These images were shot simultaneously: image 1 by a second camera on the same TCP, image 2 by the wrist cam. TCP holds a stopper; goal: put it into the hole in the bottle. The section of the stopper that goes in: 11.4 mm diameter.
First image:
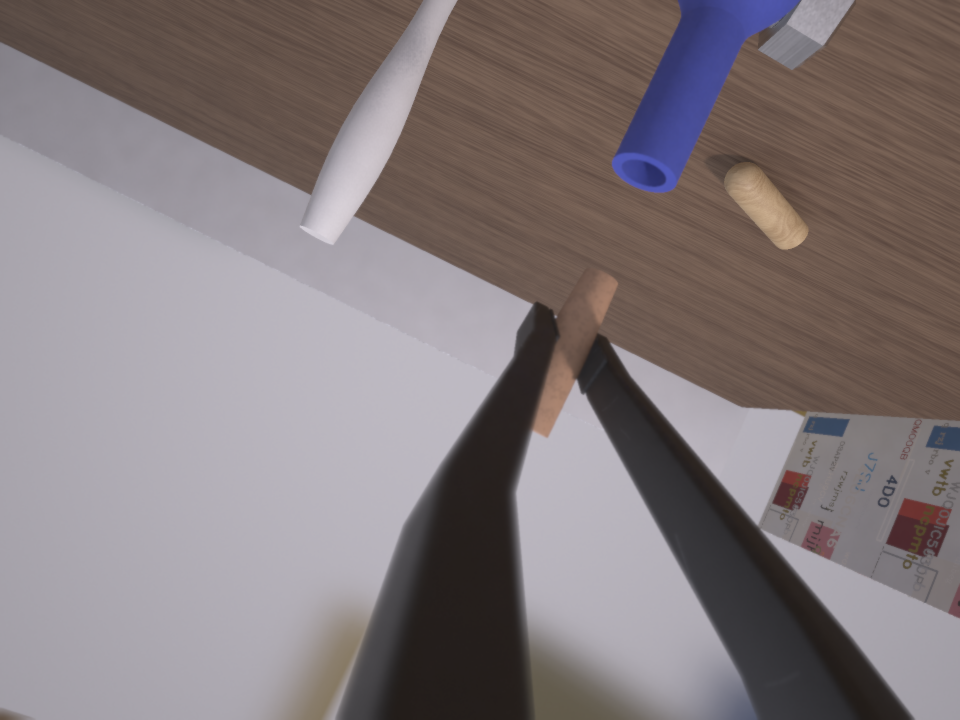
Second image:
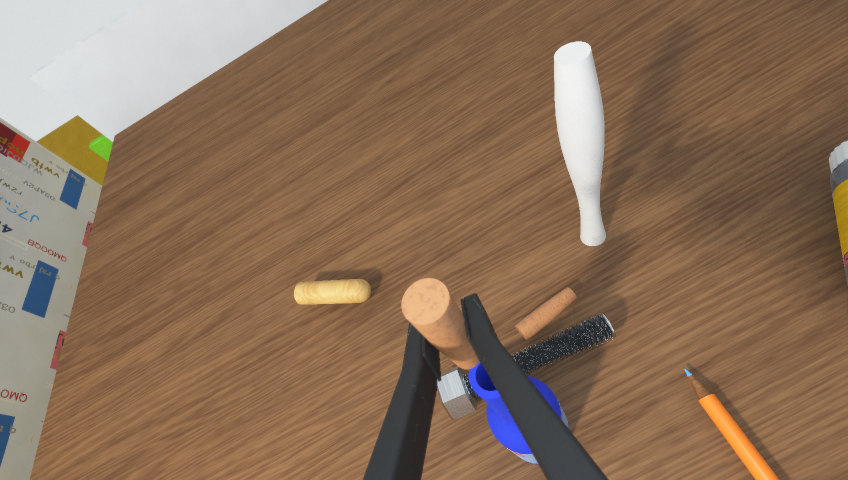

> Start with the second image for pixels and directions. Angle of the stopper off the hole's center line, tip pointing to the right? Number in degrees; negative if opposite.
-3

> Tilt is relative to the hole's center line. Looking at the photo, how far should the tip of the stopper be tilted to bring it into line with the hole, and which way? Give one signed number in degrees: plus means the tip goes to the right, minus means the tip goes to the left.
3°

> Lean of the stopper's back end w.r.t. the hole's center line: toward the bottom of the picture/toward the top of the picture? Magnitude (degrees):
Down, 1°

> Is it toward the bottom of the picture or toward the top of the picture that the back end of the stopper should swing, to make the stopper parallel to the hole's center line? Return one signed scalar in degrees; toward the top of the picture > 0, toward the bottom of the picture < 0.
1
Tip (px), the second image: (467, 355)
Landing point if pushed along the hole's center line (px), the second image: (490, 381)
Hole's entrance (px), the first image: (643, 173)
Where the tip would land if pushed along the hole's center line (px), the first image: (651, 172)
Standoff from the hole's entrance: 29.7 mm
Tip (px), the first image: (601, 277)
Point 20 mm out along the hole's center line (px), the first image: (610, 242)
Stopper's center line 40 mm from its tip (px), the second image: (426, 302)
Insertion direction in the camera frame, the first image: [0.44, -0.89, 0.08]
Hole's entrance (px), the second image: (490, 374)
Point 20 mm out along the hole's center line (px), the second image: (476, 357)

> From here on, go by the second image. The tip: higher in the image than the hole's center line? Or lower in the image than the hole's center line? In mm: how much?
Lower, 2.6 mm

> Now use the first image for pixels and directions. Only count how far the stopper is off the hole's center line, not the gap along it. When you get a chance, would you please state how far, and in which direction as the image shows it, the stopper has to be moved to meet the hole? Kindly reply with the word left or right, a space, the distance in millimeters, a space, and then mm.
left 1.6 mm

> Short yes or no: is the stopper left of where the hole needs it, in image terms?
No

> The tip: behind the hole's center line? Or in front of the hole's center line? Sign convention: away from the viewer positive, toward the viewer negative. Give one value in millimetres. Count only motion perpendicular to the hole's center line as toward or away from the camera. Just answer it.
-2.1
